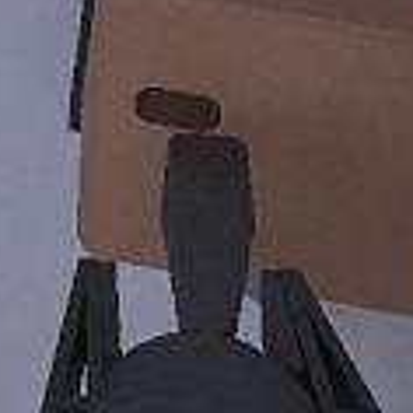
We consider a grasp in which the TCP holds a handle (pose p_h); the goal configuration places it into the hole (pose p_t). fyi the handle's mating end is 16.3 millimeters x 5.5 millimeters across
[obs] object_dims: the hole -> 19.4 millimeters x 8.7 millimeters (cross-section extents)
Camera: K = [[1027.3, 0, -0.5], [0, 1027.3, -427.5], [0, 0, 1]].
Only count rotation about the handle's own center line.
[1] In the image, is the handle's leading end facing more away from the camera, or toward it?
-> Away
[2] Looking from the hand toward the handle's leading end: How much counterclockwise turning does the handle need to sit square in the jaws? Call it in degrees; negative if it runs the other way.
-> 0
